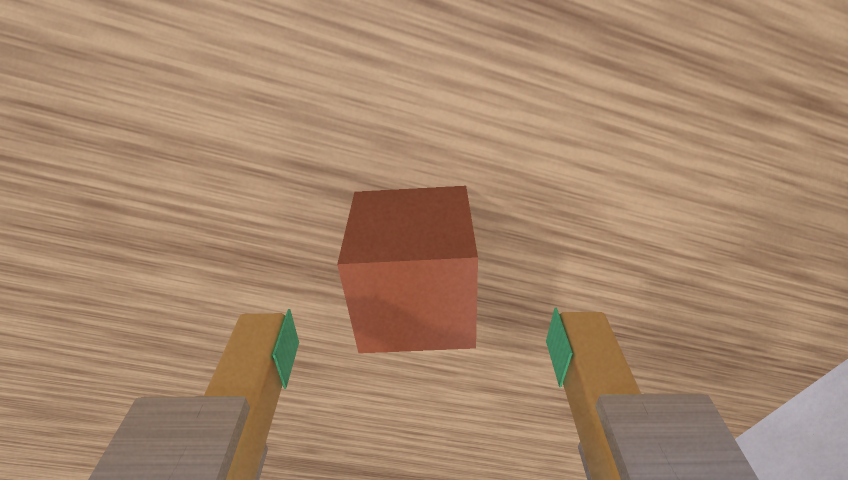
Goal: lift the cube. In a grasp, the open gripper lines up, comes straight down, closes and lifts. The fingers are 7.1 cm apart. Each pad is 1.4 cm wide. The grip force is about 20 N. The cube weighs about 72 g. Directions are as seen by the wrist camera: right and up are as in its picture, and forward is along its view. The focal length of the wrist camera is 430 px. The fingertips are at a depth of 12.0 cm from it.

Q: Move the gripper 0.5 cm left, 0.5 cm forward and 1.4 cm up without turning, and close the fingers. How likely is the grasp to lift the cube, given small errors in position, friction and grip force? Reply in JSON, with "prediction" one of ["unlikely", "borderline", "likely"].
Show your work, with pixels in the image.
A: Open fingertips: (282, 272) and (526, 271)
Their height above the table: 5.0 cm
Way in: clear.
Between the pads: nothing. They close 0.7 cm short of it.
Answer: {"prediction": "unlikely"}

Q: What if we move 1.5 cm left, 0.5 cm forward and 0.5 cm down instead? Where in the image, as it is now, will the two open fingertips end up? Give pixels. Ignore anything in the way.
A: (247, 341) and (491, 339)
